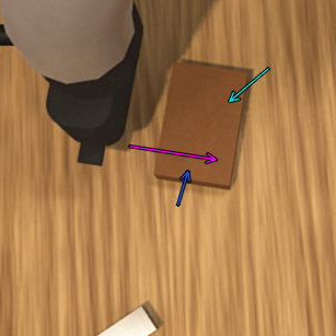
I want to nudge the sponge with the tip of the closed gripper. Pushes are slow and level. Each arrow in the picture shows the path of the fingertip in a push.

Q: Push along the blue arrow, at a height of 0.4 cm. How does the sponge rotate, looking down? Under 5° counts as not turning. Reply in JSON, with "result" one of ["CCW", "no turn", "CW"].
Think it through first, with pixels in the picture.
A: The push goes from (178, 205) to (187, 171).
In the picture, it goes mostly up.
The center of mass is at (201, 126).
The push's line passes through the center of mass.
Pushing up, through the center of mass, slides it with almost no turn.
Answer: {"result": "no turn"}
